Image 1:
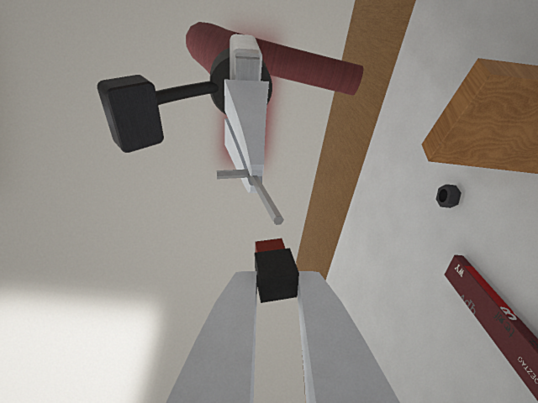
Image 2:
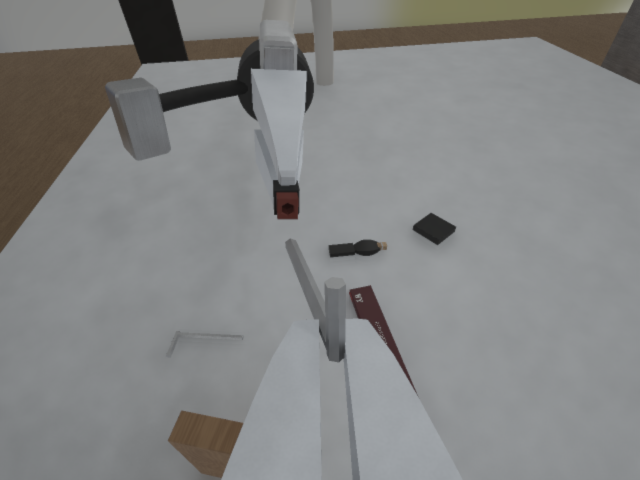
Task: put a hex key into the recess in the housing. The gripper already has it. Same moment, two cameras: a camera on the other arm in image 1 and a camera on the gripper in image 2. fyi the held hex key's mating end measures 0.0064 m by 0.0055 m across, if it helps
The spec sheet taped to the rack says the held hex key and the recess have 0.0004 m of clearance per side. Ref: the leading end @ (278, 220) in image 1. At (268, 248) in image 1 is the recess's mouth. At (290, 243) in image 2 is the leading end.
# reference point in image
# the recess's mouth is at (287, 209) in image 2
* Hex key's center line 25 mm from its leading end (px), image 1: (267, 200)
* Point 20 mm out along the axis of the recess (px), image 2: (290, 227)
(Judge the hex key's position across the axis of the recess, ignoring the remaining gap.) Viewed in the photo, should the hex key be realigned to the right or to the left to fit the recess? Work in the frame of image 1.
Left
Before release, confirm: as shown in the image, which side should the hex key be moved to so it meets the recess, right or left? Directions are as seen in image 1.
Left
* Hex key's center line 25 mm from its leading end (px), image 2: (301, 269)
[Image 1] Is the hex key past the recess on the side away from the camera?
Yes
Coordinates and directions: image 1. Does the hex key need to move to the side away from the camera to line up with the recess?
No
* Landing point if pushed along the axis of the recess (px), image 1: (287, 246)
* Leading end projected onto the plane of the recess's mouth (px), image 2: (288, 224)
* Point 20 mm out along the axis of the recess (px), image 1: (261, 222)
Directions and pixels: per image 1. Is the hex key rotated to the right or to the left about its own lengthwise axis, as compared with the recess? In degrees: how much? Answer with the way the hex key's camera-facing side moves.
Right, 4°
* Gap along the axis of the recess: 19.9 mm
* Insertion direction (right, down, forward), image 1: [0.19, 0.54, -0.82]
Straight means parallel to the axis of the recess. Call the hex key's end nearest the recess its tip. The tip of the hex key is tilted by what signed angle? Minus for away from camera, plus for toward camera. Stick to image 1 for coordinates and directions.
+6°
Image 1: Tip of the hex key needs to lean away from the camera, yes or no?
Yes
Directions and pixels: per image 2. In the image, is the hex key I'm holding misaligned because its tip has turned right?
No
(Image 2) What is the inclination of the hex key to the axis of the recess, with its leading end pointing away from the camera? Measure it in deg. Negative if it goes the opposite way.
3
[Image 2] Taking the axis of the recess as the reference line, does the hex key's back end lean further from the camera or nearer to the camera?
Nearer
